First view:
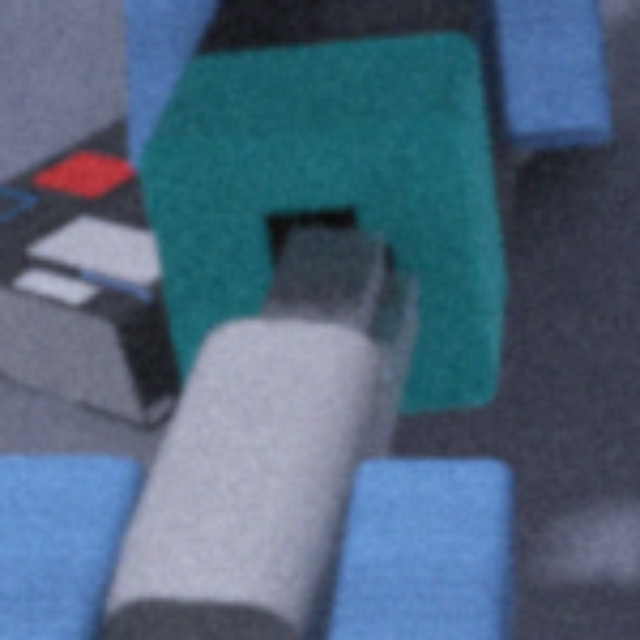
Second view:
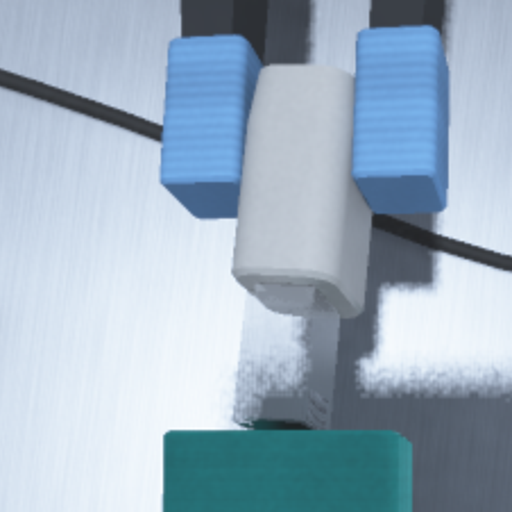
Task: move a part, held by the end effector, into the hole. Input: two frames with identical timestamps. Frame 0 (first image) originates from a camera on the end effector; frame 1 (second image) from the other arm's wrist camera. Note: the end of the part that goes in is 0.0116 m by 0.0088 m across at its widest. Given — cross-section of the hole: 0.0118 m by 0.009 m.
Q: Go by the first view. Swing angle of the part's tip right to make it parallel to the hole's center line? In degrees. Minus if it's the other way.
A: -2

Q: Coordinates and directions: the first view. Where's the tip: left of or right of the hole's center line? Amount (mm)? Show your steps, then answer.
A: Tip at (342, 294), hole at (320, 280)
Gap along the axis ≈ 0.9 mm
Pushed straight in, it lands at (343, 288)
Its miss has a component of 24.1 px right
Scale that way ≈ 13.66 px/mm
Offset = 24.1 / 13.66 = 1.8 mm
So: Right, 1.8 mm

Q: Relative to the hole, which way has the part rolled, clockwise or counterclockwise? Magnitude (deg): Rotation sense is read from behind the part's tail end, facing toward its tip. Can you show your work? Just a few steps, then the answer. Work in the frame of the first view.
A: Across its tip, its midline runs from (282, 291) to (401, 296)
Matched to the hole, that would run from (283, 296) to (401, 291)
So it's rolled about 6° clockwise
So: Clockwise, 6 degrees

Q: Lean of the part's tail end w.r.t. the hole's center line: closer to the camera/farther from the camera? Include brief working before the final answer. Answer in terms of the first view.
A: Tip at (342, 294)
30 mm back along its center line: (247, 596)
If it were straight, that would be at (276, 558)
The difference has a component of 45.5 px farther from the camera
At about 13.98 px/mm, that's 45.5 / 13.98 = 3.3 mm
Its tail end leans asin(3.3 / 30) = 6° that way, so its tip points closer to the camera
So: Farther

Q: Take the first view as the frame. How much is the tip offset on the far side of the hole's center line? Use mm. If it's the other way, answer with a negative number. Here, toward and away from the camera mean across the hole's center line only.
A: 0.2
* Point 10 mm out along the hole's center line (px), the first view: (300, 354)
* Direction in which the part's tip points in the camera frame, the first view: [0.06, -0.44, 0.90]
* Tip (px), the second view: (287, 428)
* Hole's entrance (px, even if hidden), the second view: (299, 436)
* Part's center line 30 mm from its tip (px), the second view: (312, 172)
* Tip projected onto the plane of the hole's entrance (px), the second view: (287, 436)
